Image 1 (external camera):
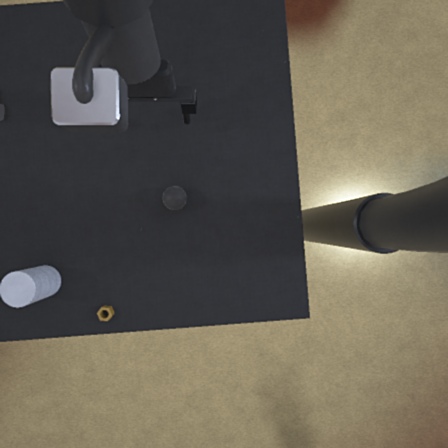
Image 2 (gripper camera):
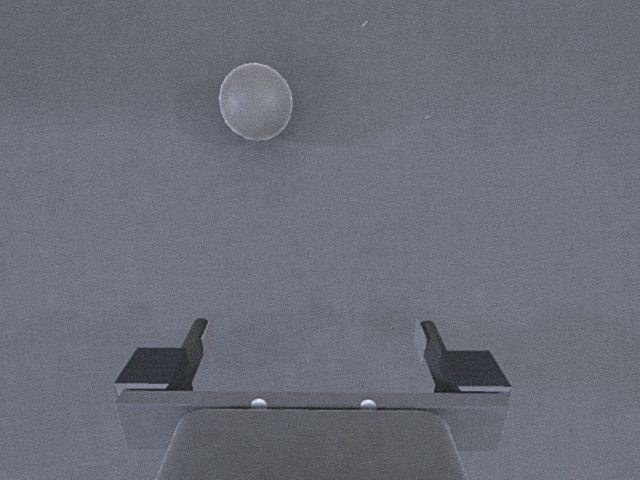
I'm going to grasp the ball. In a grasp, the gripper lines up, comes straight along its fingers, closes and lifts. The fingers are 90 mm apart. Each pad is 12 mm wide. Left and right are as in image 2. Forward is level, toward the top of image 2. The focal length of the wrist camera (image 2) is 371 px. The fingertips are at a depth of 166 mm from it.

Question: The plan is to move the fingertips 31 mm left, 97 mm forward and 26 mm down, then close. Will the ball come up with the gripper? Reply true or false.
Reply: true

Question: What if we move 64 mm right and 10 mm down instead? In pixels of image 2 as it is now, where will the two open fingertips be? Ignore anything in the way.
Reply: (354, 321) and (542, 323)

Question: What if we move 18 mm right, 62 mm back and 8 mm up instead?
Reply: (252, 471) and (456, 473)

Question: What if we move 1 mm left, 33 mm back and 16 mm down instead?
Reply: (222, 383) and (402, 385)

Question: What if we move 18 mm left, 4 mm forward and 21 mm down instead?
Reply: (189, 307) and (368, 309)

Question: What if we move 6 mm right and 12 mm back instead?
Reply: (227, 354) and (427, 356)

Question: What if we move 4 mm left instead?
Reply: (204, 327) and (405, 329)
